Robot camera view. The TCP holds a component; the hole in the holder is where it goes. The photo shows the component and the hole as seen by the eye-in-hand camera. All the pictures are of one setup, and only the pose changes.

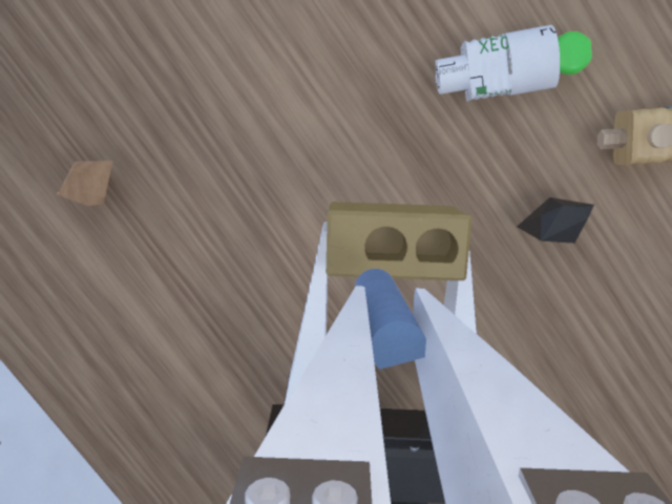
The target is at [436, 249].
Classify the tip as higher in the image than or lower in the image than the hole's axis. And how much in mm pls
lower, 11 mm
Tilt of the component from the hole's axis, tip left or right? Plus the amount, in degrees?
left, 3.1 degrees
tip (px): [374, 288]

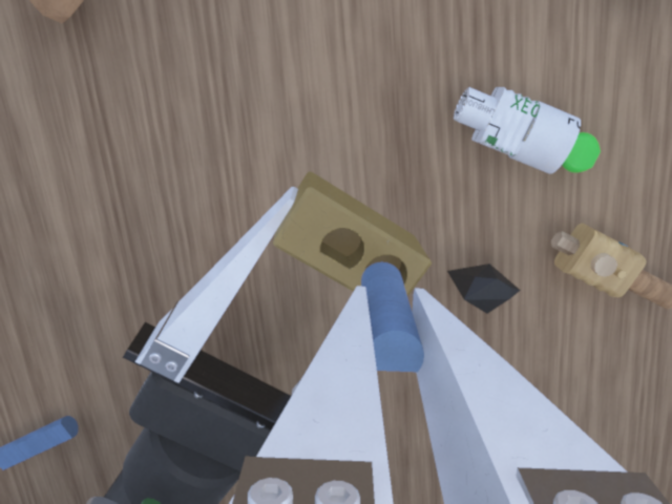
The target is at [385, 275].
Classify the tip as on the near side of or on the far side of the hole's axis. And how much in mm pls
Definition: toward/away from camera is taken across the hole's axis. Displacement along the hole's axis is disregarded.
near side, 4 mm
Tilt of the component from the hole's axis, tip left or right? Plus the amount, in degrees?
right, 2.8 degrees
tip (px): [381, 281]

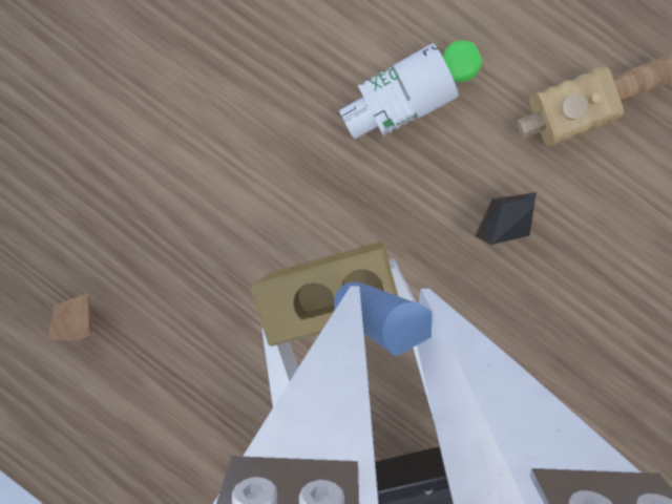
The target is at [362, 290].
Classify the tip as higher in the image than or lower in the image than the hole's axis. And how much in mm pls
lower, 1 mm
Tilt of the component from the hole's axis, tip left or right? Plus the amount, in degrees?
left, 17.2 degrees
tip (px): [353, 301]

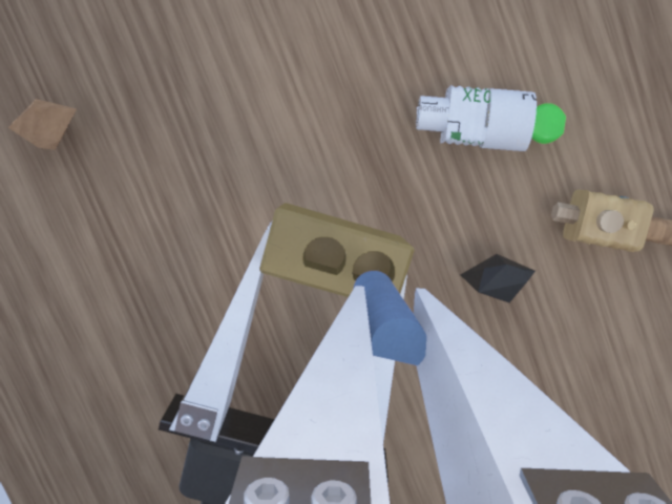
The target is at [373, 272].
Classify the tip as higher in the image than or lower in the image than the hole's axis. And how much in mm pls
lower, 4 mm
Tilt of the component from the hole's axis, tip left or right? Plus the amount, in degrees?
left, 1.8 degrees
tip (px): [373, 290]

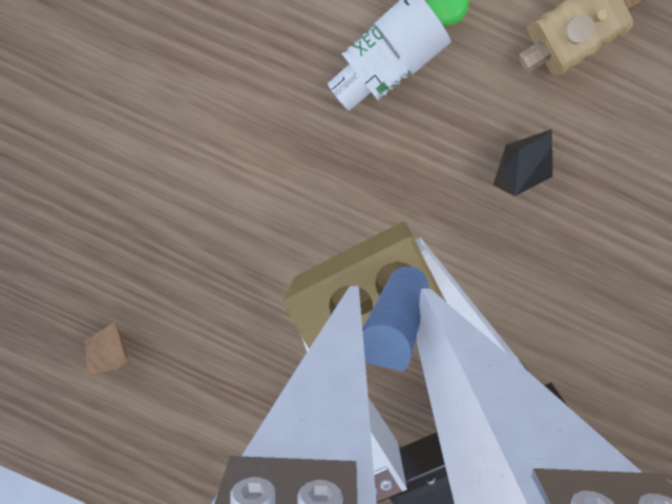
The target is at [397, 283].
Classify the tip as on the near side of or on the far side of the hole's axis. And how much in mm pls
near side, 1 mm
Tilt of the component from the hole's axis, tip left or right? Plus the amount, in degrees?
right, 11.5 degrees
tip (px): [408, 286]

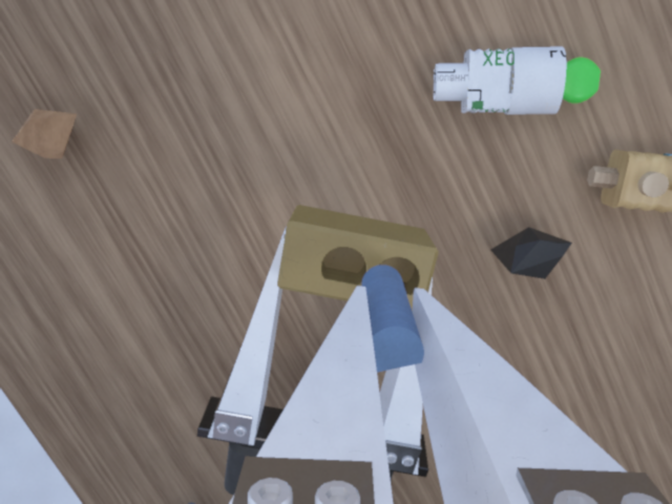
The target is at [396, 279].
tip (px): [382, 284]

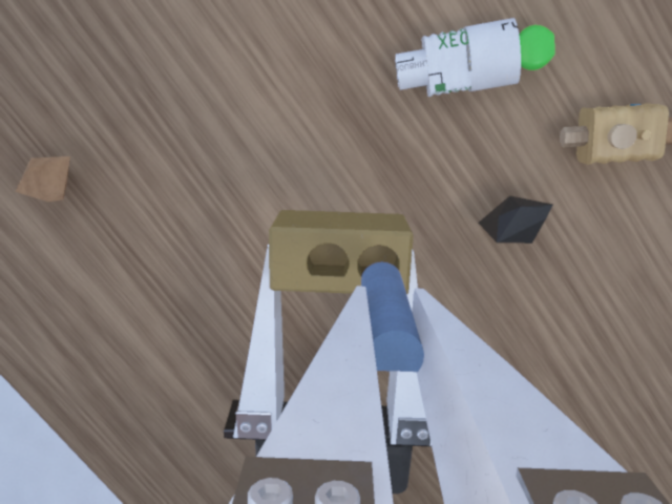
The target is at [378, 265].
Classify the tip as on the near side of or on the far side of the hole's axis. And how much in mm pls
0 mm
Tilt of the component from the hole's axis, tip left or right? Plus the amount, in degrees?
0.0 degrees
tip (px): [381, 281]
